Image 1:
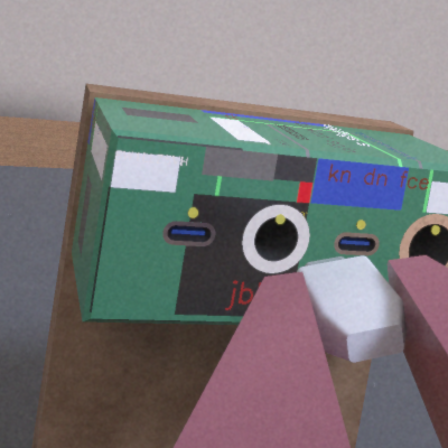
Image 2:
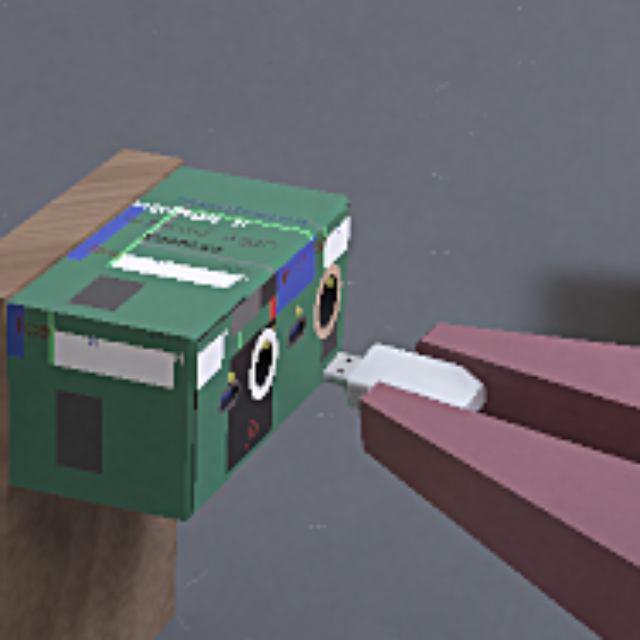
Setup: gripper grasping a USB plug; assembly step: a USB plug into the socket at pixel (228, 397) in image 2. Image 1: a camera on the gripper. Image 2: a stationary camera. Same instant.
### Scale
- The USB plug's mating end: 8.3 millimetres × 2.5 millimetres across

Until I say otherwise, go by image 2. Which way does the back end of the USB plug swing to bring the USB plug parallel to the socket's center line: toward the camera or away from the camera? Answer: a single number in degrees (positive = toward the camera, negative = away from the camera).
-8
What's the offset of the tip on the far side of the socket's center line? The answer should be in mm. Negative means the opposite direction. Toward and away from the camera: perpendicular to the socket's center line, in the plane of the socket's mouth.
22
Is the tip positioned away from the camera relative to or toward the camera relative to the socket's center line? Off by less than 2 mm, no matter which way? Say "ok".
away
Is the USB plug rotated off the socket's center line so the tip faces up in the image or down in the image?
up
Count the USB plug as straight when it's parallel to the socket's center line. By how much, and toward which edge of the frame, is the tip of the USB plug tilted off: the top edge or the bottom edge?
4° toward the top edge
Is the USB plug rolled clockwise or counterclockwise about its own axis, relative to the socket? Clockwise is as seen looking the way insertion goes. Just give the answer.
counterclockwise
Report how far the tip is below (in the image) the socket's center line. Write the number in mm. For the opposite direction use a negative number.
-10
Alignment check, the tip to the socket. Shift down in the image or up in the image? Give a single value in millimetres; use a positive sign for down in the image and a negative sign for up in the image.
10
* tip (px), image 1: (324, 265)
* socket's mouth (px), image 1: (189, 233)
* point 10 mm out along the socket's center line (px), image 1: (200, 251)
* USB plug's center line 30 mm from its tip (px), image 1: (370, 336)
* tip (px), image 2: (331, 366)
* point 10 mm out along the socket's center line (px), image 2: (276, 406)
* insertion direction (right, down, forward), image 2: [-0.94, -0.22, 0.24]
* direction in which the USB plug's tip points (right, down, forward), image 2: [-0.88, -0.29, 0.37]
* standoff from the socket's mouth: 12 mm
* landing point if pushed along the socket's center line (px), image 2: (274, 355)
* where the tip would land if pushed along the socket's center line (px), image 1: (302, 243)
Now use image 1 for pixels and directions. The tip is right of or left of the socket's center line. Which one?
right
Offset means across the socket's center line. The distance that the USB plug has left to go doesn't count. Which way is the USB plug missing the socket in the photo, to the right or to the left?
It's missing it to the right.
